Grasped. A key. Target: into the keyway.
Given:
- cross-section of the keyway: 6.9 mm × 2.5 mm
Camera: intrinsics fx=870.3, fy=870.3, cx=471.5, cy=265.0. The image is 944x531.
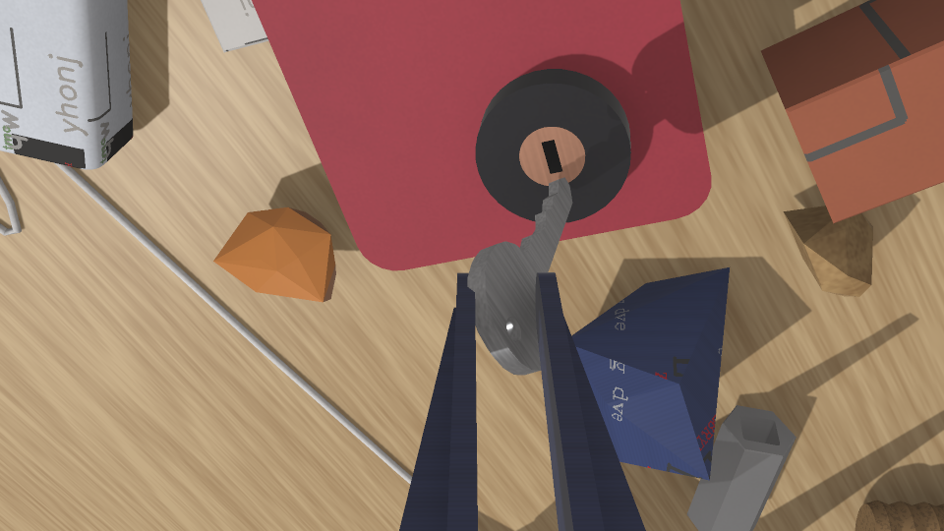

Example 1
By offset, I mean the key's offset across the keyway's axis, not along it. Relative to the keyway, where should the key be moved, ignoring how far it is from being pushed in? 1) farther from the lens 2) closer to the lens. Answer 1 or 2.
2
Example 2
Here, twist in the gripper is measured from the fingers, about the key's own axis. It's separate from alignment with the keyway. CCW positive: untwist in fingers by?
-33°
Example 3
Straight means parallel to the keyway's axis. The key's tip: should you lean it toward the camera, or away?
away
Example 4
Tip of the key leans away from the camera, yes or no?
No
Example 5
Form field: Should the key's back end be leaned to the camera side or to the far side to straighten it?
The back end should be leaned 3° to the camera side.
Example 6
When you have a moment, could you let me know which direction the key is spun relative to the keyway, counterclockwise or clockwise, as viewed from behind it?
Counterclockwise
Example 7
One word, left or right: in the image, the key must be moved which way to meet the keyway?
left
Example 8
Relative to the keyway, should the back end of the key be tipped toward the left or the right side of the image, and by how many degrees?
Toward the right side, 8 degrees
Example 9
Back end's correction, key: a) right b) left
a
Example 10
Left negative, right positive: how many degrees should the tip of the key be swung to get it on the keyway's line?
-8°
